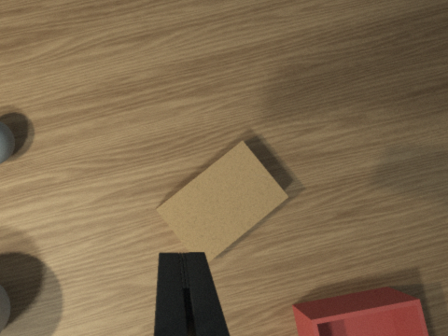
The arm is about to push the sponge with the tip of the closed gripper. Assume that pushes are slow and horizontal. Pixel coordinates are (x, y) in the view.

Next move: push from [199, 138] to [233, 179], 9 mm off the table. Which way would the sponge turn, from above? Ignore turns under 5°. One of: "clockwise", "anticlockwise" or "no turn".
clockwise
